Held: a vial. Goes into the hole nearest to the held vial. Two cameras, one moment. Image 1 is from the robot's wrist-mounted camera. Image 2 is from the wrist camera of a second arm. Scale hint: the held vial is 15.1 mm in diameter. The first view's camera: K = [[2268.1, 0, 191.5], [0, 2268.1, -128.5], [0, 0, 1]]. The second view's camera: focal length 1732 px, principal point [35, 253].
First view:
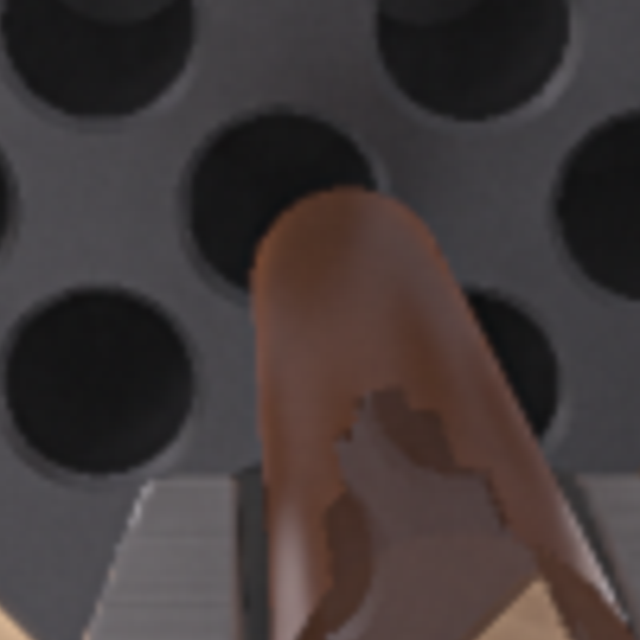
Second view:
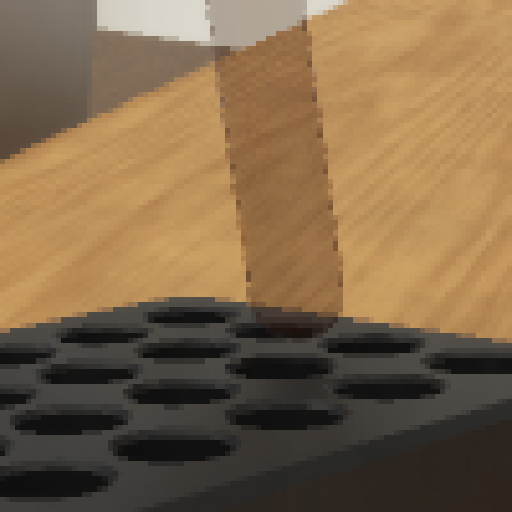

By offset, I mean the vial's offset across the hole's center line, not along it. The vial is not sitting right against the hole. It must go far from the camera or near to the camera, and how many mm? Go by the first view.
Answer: Near to the camera, by 4.5 mm.
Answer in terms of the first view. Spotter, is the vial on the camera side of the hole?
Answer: No
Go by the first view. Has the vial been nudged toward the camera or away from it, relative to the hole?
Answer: Away from it
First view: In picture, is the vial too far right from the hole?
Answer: Yes
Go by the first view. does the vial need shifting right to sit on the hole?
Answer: no
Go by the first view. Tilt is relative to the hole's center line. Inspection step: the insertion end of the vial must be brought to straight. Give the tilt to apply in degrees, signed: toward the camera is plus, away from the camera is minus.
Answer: 6.2°
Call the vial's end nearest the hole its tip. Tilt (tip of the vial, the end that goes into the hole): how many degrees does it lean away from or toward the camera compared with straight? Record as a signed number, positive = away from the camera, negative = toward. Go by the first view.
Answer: 6.2°
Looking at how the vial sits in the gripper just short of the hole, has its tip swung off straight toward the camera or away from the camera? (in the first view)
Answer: Its tip has swung 6.2° away from the camera.
